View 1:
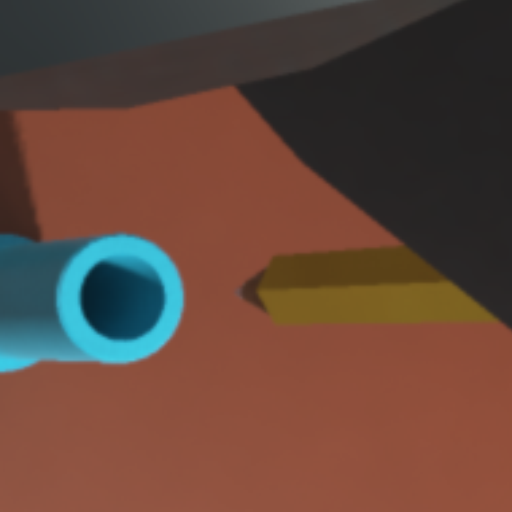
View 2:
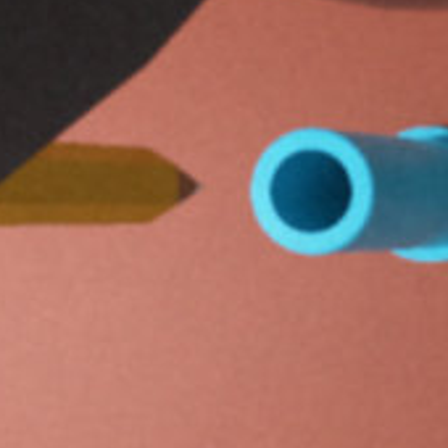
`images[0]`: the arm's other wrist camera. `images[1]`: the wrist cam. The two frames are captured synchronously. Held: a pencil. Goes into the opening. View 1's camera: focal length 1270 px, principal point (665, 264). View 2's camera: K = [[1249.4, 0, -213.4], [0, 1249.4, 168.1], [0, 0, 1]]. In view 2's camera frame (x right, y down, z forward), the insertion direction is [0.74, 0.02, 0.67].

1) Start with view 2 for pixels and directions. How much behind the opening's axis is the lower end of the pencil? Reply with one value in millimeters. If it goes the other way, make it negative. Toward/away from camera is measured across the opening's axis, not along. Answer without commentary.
-0.1
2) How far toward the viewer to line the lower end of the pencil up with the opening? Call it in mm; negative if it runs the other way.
-0.1
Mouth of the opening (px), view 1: (123, 297)
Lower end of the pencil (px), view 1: (238, 291)
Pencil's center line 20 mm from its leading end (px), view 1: (334, 287)
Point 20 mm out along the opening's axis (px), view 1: (198, 294)
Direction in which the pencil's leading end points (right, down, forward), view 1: [-0.75, 0.04, 0.66]
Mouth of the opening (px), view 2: (310, 191)
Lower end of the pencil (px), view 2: (199, 186)
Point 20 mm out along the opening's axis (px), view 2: (237, 189)
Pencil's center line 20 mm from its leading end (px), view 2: (106, 184)
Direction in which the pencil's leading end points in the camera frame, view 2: [0.74, 0.02, 0.67]
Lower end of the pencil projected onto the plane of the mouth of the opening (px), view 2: (311, 190)
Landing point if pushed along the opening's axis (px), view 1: (122, 296)
